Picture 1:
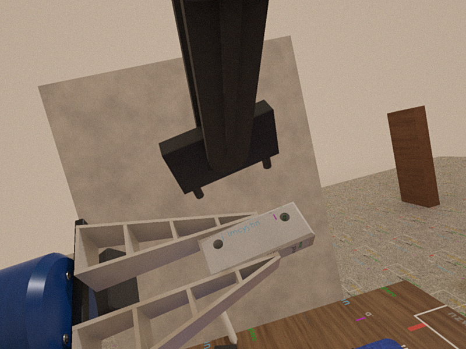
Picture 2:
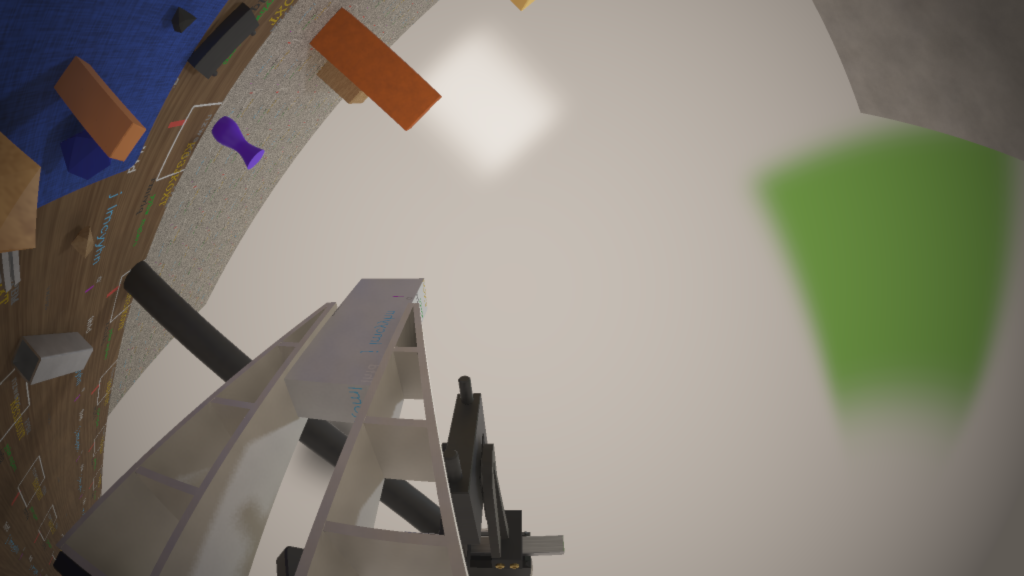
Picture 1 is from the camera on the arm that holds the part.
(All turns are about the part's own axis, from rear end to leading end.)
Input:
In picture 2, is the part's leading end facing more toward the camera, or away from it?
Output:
toward
